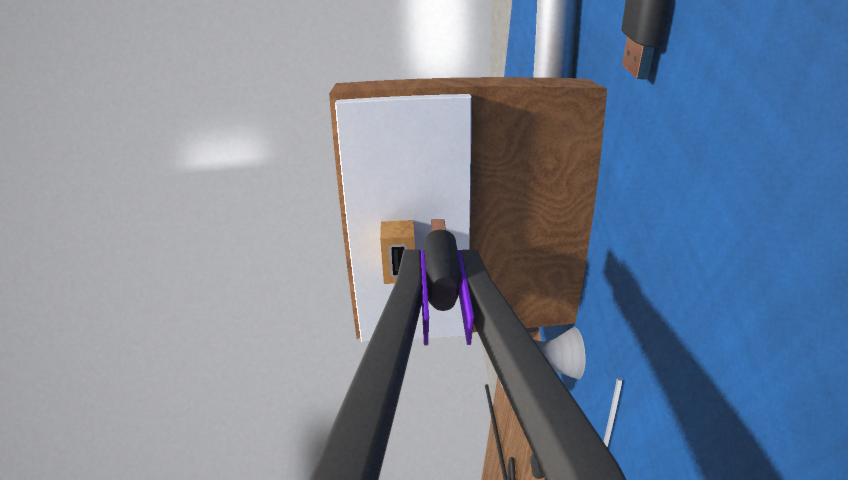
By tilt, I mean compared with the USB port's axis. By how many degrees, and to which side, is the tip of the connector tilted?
1.6° to the right

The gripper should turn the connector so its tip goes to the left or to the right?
So the tip goes to the left.

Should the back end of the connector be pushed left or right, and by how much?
Right, 1.6°

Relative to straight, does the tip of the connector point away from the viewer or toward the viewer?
toward

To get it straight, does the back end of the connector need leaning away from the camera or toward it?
Toward the camera

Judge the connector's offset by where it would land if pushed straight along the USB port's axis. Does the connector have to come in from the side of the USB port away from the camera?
No

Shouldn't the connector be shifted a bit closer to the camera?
No

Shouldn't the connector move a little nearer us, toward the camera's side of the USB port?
No

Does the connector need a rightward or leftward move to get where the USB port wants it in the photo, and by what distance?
Leftward, 15 mm
